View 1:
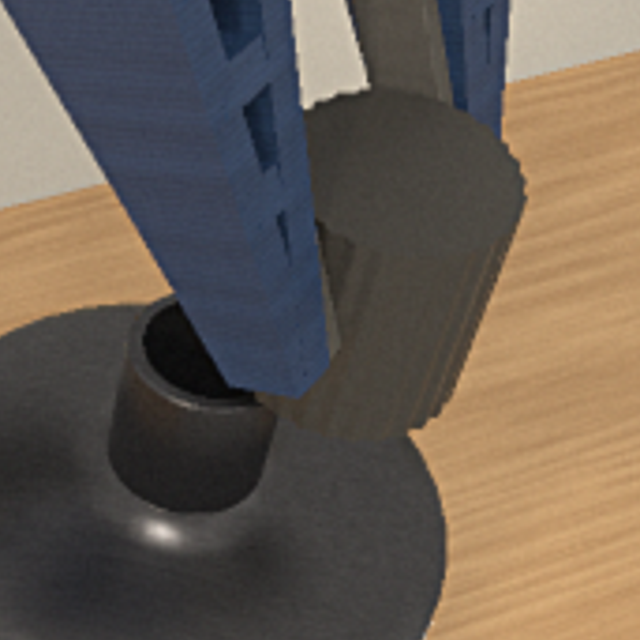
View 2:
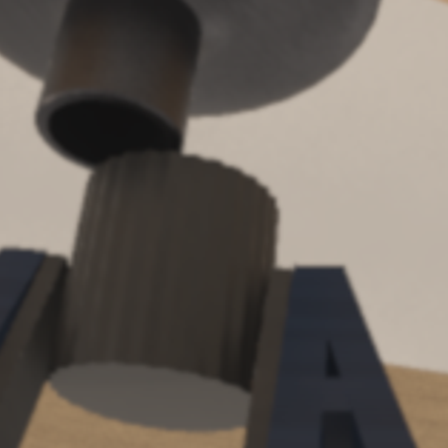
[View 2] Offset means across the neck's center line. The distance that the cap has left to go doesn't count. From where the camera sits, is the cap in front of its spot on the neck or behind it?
behind

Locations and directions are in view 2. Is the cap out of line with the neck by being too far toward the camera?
No

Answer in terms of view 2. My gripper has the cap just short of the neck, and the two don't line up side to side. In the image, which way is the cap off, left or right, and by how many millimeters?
Right, 7.3 mm

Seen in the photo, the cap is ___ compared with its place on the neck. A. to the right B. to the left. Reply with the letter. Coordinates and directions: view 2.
A
